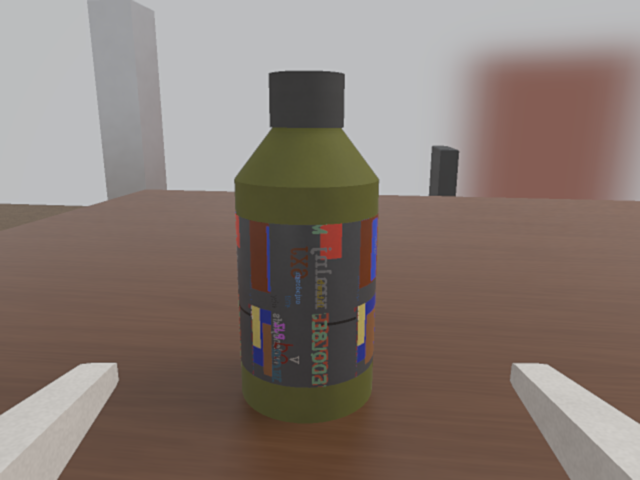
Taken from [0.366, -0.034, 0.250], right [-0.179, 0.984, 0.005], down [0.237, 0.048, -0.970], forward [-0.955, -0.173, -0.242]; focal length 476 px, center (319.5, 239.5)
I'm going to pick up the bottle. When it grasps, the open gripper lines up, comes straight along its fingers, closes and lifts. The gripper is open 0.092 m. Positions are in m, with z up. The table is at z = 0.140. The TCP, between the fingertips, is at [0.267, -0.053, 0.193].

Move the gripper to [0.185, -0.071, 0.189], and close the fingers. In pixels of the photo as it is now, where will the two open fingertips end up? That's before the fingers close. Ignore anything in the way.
[196, 275] and [423, 275]

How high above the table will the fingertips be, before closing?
0.049 m

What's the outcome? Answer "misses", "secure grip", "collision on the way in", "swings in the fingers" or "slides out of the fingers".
secure grip

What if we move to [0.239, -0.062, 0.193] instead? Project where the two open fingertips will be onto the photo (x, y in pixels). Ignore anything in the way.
[146, 320] and [459, 320]

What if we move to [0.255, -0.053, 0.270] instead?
[114, 24] and [536, 27]
